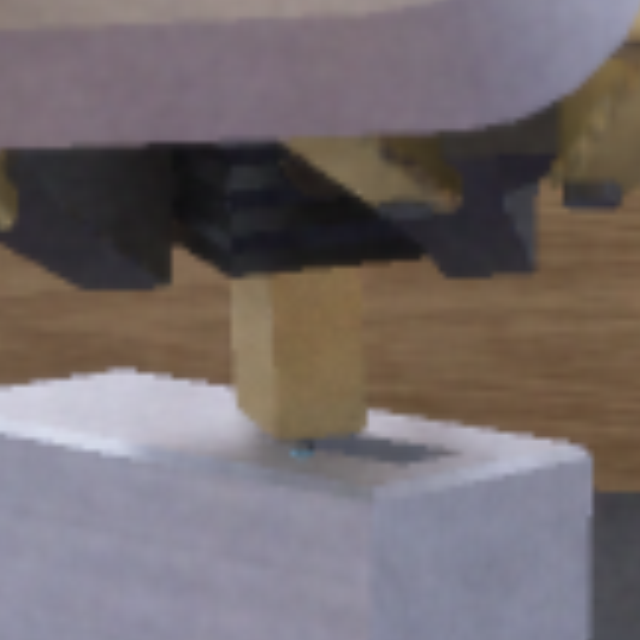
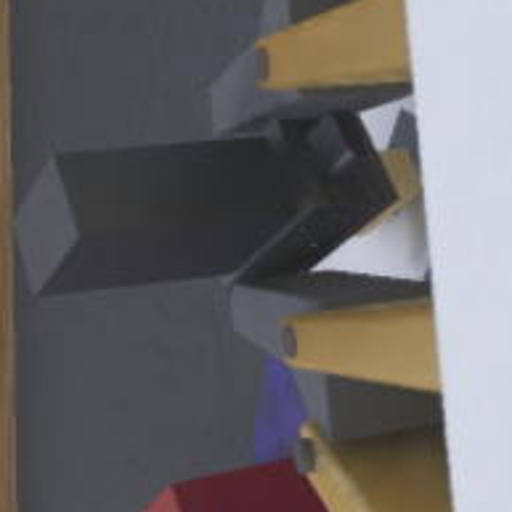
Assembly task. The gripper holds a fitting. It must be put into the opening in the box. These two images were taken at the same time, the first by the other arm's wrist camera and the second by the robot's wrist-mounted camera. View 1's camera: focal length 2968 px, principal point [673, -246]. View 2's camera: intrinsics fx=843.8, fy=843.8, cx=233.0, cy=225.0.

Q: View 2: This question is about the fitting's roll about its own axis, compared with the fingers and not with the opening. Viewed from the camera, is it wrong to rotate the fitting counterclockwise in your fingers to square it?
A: Yes
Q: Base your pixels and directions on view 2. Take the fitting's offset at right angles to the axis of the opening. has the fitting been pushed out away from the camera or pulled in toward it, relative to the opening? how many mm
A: pushed out away from the camera, 1.2 mm
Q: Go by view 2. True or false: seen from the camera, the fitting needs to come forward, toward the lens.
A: True
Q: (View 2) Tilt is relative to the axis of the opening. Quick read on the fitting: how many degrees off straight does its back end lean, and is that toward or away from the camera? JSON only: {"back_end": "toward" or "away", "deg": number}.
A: {"back_end": "toward", "deg": 2}
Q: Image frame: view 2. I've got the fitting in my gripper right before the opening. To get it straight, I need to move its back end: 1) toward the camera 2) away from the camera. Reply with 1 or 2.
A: 2
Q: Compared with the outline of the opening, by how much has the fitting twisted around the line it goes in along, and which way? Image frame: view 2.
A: Clockwise, 33°.
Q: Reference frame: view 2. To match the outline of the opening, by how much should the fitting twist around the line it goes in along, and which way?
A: Anticlockwise, 33°.
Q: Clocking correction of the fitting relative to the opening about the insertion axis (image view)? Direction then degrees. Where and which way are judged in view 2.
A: CCW 33 deg
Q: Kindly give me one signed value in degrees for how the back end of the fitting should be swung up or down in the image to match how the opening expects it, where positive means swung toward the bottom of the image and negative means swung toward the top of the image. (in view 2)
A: -4°
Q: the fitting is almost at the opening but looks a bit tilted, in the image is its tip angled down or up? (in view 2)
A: its tip is angled up.
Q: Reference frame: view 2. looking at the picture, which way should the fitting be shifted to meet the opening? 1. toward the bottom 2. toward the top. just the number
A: 2
